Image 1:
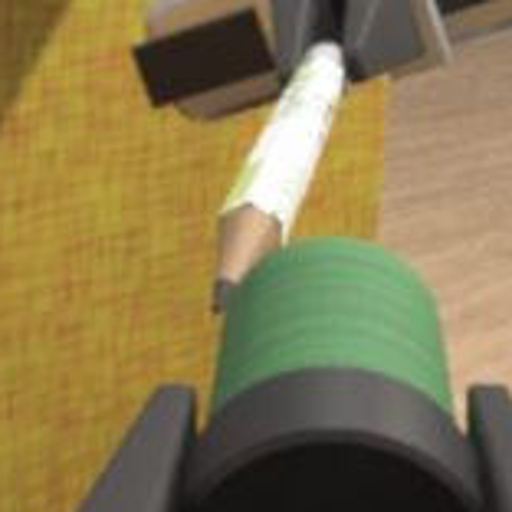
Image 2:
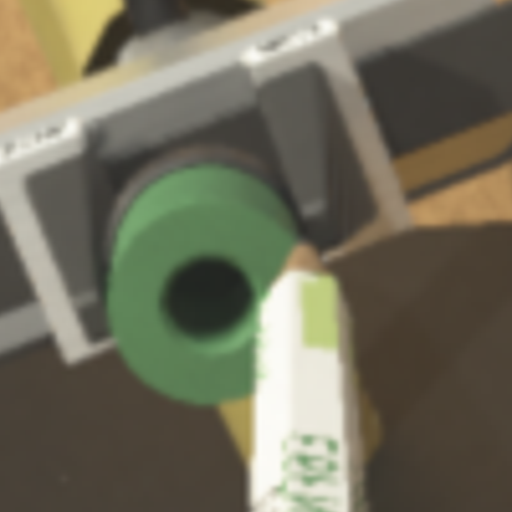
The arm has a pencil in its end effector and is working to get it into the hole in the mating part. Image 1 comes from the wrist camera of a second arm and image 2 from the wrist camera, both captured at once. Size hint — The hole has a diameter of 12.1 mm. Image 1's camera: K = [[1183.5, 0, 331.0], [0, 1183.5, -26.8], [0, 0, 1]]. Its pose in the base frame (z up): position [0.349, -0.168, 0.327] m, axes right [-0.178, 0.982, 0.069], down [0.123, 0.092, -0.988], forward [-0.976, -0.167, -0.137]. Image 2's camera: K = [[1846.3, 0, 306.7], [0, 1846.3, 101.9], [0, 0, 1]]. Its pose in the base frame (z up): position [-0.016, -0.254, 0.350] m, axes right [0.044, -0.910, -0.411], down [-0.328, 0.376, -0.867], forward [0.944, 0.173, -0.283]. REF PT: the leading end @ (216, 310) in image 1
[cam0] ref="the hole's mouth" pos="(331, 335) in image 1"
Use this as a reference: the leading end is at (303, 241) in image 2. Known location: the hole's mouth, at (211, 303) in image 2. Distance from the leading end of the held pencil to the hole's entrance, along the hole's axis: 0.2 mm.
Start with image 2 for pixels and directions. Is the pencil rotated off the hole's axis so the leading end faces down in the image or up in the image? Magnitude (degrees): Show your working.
Leading end at (303, 241)
50 mm back along its center line: (307, 398)
If it were straight, that would be at (335, 336)
The difference has a component of 62.2 px down in the image
At about 9.05 px/mm, that's 62.2 / 9.05 = 6.9 mm
Its rear end leans asin(6.9 / 50) = 8° that way, so its leading end points up in the image
Final answer: up, 8°
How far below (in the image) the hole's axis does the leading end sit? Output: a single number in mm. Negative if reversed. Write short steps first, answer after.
Leading end at (303, 241), hole at (211, 303)
Gap along the axis ≈ 0.2 mm
Pushed straight in, it lands at (303, 240)
Its miss has a component of 61.7 px up in the image
Scale that way ≈ 7.3 px/mm
Offset = 61.7 / 7.3 = 8.5 mm
Final answer: -8.5
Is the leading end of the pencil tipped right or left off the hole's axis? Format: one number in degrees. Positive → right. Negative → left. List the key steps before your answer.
Leading end at (303, 241)
50 mm back along its center line: (307, 398)
If it were straight, that would be at (335, 336)
The difference has a component of 28.2 px left
At about 9.28 px/mm, that's 28.2 / 9.28 = 3.0 mm
Its rear end leans asin(3.0 / 50) = 3° that way, so its leading end points right
Final answer: 3
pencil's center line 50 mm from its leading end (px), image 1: (276, 177)
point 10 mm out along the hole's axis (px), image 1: (331, 293)
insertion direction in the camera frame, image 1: [0.00, 0.27, -0.96]
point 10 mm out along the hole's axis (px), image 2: (213, 322)
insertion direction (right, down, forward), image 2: [-0.07, -0.13, 0.99]
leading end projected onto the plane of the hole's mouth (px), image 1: (215, 311)
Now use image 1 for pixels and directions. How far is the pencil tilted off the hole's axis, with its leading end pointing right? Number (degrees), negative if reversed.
-7
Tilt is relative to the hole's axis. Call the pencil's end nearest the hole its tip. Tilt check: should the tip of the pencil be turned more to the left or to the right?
right
